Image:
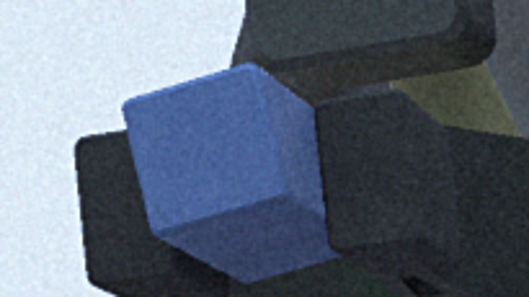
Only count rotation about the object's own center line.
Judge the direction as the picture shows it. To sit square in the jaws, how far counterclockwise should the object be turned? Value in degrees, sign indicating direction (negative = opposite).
-8
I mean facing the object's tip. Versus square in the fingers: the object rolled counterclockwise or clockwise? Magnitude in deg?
8° counterclockwise
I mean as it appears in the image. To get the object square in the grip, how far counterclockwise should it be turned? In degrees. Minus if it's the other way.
-8
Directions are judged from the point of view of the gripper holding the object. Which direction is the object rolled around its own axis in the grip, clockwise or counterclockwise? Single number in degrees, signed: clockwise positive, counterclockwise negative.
8
